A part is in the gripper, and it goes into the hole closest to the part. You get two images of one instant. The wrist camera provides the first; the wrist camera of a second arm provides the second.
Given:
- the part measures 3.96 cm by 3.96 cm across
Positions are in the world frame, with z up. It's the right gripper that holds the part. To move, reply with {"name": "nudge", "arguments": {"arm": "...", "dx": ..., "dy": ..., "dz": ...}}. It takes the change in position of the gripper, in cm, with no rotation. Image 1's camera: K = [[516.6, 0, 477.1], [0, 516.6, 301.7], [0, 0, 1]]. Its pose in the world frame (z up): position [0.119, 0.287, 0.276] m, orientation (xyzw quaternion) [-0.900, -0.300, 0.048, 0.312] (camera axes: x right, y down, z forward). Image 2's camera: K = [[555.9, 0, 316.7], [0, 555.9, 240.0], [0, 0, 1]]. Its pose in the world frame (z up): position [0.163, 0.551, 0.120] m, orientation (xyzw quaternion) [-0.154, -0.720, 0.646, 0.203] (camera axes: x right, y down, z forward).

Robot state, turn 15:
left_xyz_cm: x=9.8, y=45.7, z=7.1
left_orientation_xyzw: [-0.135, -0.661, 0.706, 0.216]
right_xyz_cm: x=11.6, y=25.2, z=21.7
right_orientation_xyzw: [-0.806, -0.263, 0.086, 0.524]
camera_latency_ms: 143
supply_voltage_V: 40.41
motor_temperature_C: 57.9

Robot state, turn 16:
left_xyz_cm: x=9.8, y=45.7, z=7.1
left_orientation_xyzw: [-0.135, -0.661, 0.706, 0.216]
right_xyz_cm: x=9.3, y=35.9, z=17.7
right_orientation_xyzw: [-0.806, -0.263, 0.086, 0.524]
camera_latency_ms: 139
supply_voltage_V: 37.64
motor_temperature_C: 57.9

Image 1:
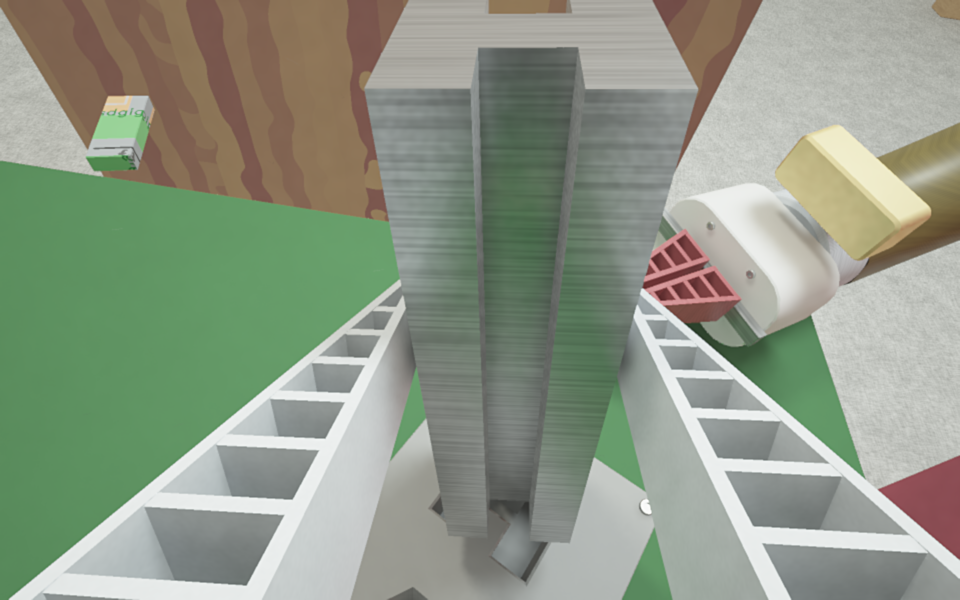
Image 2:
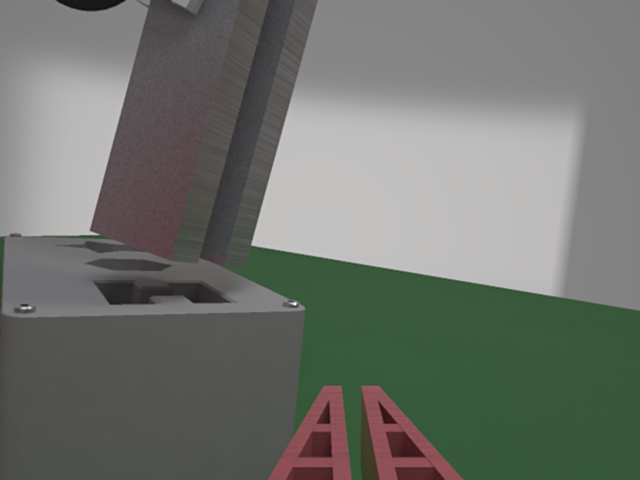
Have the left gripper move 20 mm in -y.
{"name": "nudge", "arguments": {"arm": "left", "dx": 0.0, "dy": -2.0, "dz": 0.0}}
